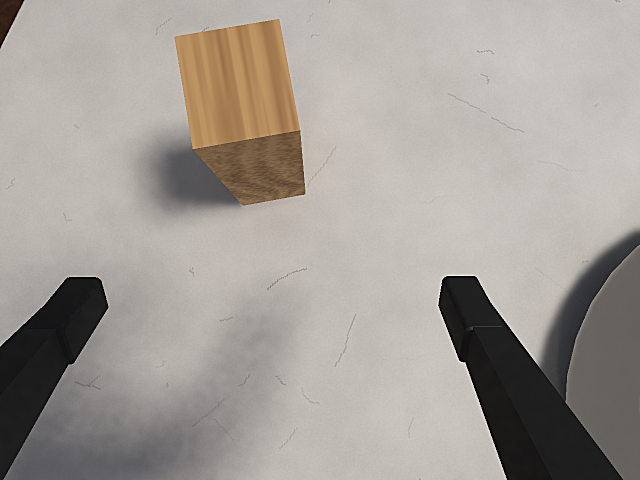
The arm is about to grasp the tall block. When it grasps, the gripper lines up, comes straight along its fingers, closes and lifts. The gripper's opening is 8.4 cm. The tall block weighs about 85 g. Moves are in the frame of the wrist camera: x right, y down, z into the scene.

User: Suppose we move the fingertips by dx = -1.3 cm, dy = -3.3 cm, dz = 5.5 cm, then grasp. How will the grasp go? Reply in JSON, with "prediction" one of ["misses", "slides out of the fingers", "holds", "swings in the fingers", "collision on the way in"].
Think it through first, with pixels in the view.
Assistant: Open fingertips: (139, 187) and (366, 187)
Their height above the table: 8.2 cm
Way in: clear.
Between the pads: nothing. They close 0.6 cm to the side of it.
Answer: {"prediction": "misses"}

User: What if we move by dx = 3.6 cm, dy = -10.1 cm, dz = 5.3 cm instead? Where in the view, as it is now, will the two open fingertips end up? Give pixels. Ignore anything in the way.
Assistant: (272, 0) and (501, 1)

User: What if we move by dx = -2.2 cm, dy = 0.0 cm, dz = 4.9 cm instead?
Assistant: (108, 277) and (343, 276)

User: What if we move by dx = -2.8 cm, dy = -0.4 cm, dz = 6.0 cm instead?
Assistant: (104, 263) and (325, 262)

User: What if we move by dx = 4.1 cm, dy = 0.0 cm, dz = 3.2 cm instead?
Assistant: (280, 281) and (541, 280)

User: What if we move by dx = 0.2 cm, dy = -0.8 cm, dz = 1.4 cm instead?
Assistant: (135, 259) and (432, 259)

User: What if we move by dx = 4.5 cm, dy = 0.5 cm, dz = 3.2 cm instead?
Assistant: (294, 296) and (554, 296)
